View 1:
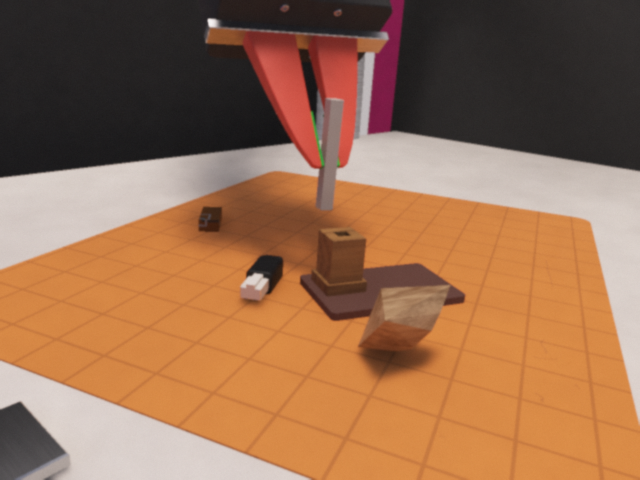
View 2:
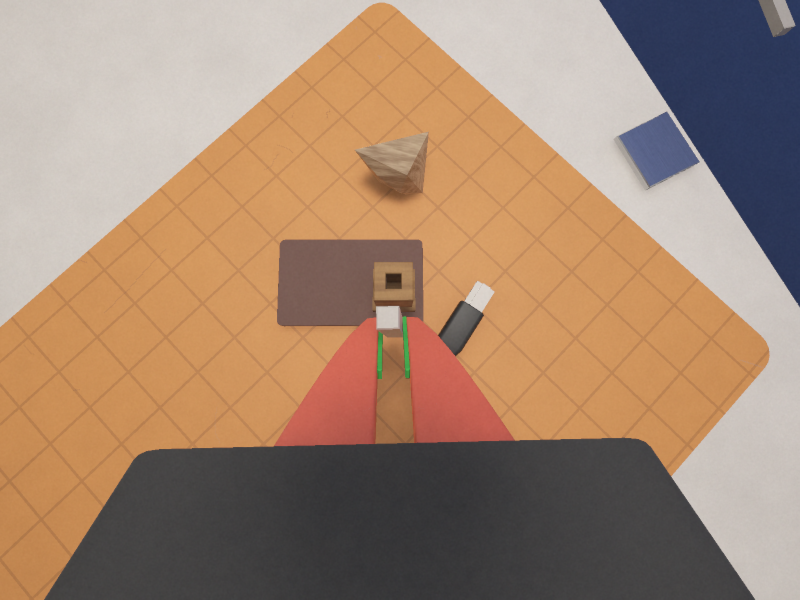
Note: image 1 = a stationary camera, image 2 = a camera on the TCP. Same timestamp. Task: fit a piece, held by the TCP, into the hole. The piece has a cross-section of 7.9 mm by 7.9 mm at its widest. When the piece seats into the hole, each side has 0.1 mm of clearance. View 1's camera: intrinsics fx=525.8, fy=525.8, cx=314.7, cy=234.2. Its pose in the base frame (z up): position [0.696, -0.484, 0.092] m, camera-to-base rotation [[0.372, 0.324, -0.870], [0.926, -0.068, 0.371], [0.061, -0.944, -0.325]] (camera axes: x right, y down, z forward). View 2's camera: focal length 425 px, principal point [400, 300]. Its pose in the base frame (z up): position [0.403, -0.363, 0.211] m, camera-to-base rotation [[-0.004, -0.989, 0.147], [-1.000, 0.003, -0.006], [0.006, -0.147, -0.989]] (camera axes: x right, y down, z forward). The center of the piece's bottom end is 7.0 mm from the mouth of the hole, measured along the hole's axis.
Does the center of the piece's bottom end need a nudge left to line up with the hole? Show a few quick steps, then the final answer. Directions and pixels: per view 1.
Tip at [323, 208], hole at [342, 233]
Gap along the axis ≈ 7.0 mm
Pushed straight in, it lands at [323, 220]
Its miss has a component of 20.2 px left
Scale that way ≈ 1.72 px/mm
Offset = 20.2 / 1.72 = 11.7 mm
=> no
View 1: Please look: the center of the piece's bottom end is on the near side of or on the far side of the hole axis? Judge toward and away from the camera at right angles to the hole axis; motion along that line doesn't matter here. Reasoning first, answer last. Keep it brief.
Tip at [323, 208], hole at [342, 233]
Gap along the axis ≈ 7.0 mm
Pushed straight in, it lands at [323, 220]
Its miss has a component of 12.0 px to the far side
Scale that way ≈ 0.53 px/mm
Offset = 12.0 / 0.53 = 22.6 mm
=> far side
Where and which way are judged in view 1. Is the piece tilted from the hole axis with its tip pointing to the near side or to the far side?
near side
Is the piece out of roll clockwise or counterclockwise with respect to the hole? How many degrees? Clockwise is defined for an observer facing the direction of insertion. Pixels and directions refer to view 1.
counterclockwise, 1 degree
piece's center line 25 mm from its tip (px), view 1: [327, 167]
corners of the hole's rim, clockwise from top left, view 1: [332, 231], [345, 230], [351, 235], [338, 236]
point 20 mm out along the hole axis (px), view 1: [345, 199]
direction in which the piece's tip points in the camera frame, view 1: [-0.09, 0.95, 0.30]
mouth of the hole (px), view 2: [393, 281]
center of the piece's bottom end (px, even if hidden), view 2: [395, 329]
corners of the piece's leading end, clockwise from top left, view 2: [388, 322], [402, 322], [402, 336], [388, 336]
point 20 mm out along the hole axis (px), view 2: [393, 272]
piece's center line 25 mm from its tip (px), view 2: [393, 325]
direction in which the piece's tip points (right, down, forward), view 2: [0.03, 0.13, 0.99]
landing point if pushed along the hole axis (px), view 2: [395, 330]
